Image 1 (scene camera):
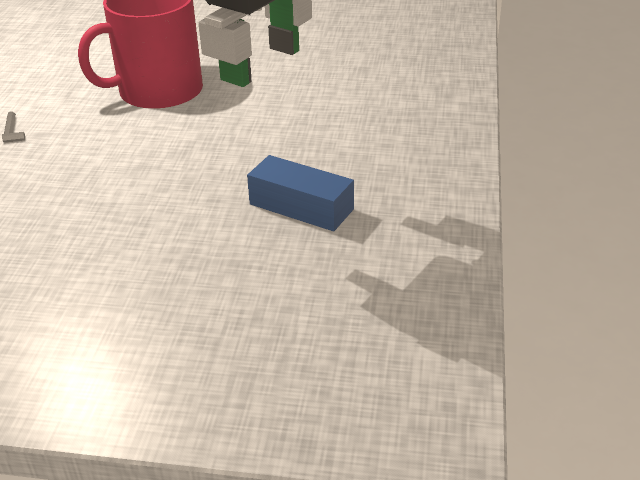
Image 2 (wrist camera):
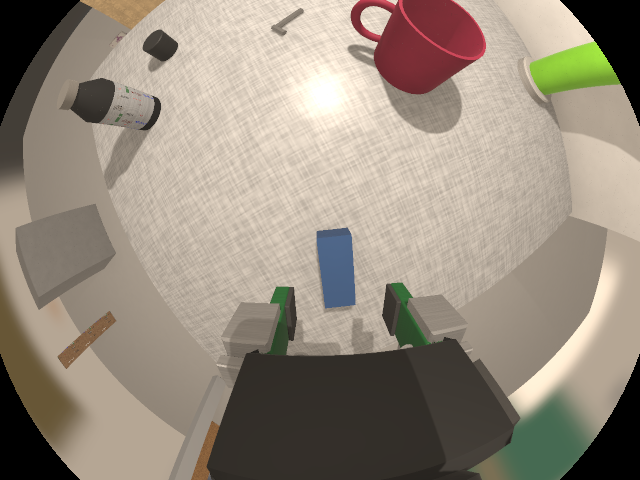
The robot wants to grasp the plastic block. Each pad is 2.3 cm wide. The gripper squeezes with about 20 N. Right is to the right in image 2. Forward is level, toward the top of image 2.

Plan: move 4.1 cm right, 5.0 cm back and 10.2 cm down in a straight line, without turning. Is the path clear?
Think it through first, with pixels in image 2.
Path of the gripper's tip: (340, 302) to (366, 289)
Height above the table: 12.7 cm to 2.5 cm
After 11.4 cm, a finger hits the plastic block at (341, 299).
Answer: No.
